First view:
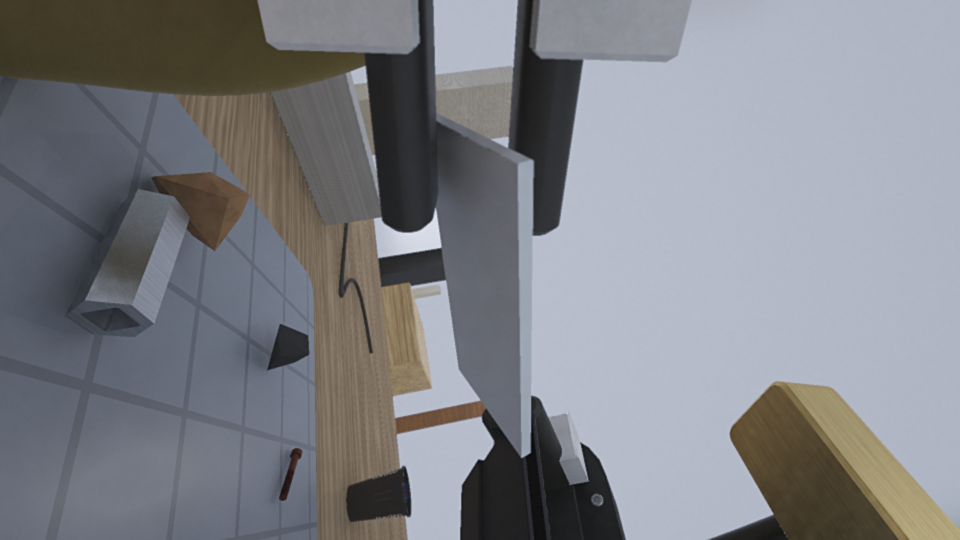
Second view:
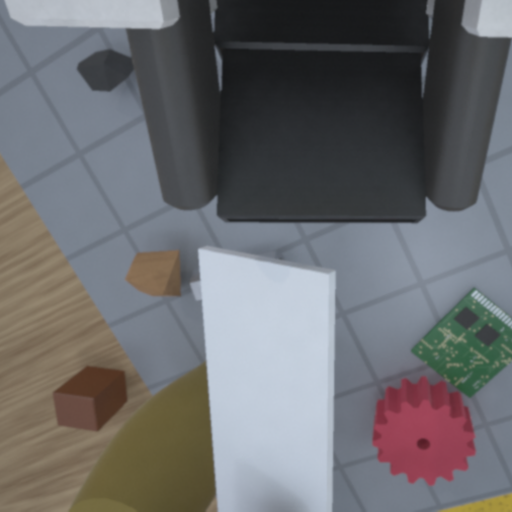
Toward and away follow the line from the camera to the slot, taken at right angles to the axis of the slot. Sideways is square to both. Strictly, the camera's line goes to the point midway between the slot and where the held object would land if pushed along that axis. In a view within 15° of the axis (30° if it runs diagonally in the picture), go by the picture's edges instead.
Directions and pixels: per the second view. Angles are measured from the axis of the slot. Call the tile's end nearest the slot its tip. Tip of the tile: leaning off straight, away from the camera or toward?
Toward

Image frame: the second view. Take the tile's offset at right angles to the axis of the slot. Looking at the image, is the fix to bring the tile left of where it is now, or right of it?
The fix is to bring it right.

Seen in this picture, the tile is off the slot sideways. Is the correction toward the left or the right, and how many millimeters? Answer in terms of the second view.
Toward the right, 13.3 mm

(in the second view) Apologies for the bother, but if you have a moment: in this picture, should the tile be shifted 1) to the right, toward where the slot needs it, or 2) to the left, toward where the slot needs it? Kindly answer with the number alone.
1

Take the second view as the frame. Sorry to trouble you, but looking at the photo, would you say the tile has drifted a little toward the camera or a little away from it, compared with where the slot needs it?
away
